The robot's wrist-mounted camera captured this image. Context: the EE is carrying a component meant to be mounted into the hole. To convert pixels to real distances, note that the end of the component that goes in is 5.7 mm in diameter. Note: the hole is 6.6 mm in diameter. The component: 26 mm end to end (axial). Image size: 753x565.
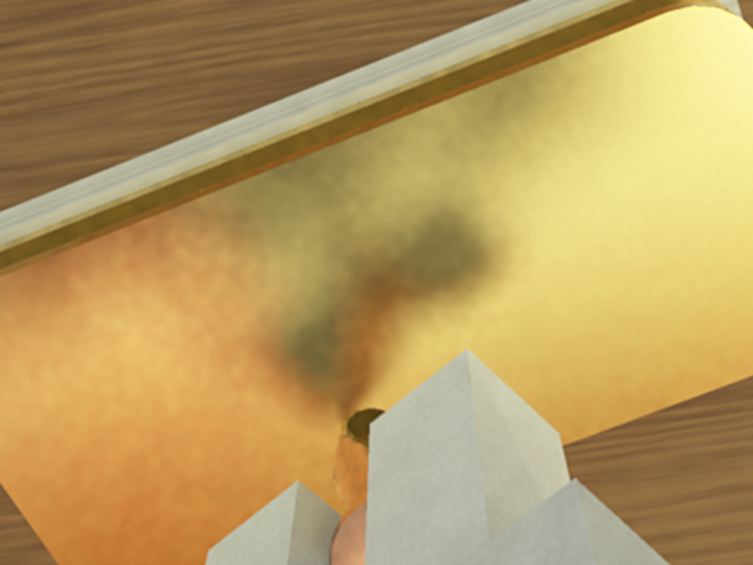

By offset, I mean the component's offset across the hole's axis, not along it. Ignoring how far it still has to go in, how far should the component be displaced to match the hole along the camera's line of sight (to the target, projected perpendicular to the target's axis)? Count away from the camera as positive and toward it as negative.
+0.8 mm
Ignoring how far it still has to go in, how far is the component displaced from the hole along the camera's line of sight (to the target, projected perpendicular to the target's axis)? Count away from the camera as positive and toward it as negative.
-0.8 mm
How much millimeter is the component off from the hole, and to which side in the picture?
3.8 mm to the left
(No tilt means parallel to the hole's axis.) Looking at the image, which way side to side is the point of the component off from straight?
Left
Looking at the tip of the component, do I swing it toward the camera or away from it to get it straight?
Toward
